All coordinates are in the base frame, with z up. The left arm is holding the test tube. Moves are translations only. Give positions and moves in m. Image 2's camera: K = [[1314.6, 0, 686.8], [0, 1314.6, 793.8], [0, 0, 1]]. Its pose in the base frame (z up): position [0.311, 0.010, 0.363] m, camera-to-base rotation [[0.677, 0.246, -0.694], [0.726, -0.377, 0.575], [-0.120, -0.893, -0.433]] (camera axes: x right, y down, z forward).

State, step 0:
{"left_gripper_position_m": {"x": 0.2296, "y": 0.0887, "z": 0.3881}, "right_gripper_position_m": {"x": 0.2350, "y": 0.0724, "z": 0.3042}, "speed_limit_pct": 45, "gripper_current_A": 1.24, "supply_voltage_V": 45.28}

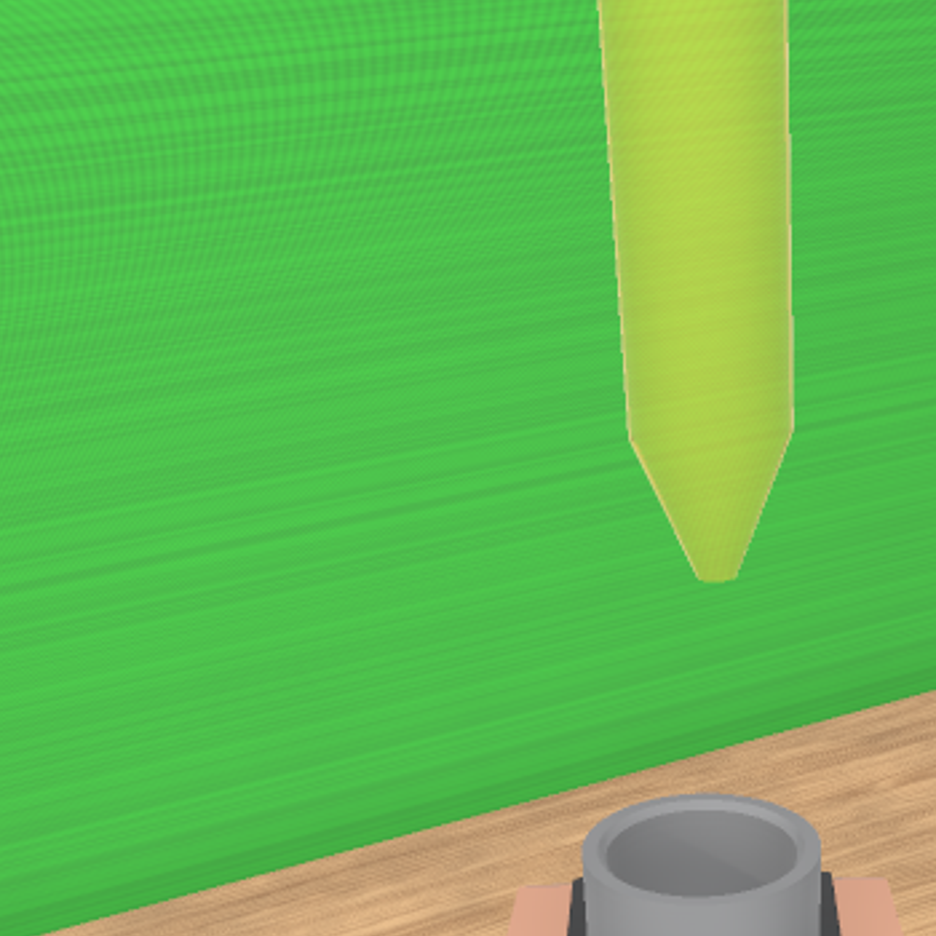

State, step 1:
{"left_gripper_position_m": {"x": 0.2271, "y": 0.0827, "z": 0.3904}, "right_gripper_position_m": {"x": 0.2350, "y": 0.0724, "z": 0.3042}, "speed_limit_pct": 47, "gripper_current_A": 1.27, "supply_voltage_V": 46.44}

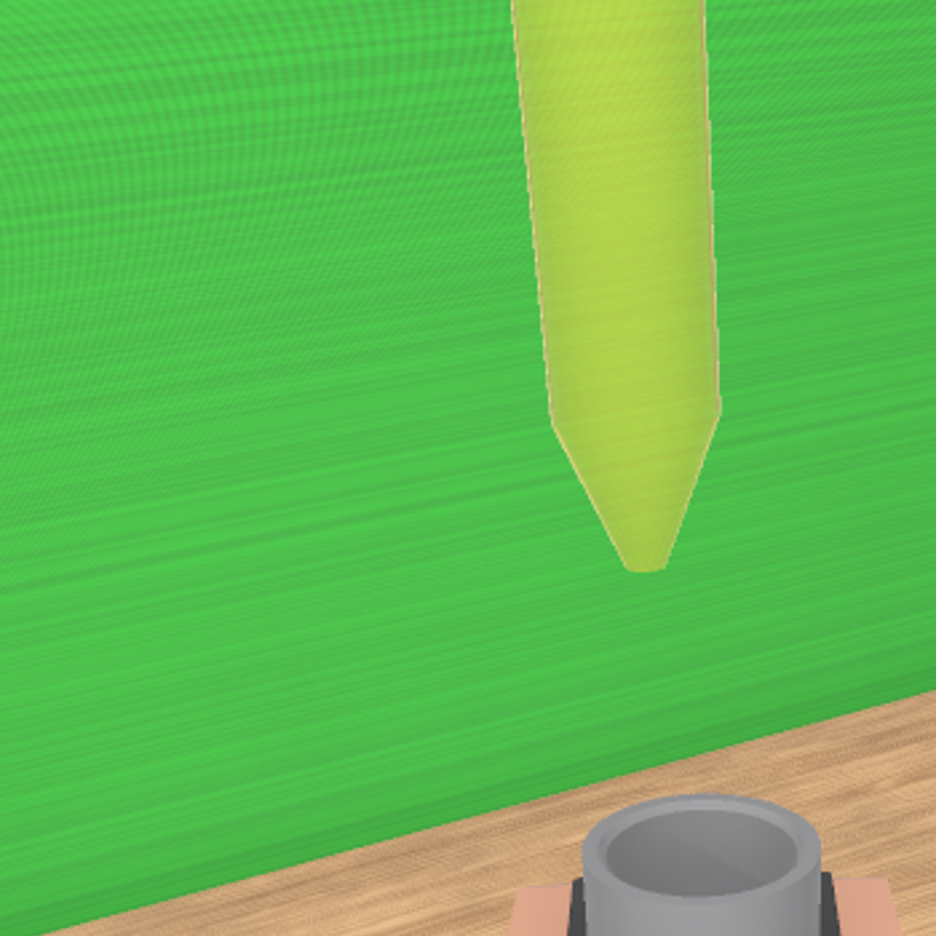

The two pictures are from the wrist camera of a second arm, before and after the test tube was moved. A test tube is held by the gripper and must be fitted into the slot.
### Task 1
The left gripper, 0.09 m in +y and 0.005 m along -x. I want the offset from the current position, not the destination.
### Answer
{"x": -0.0050, "y": 0.0900, "z": 0.0000}
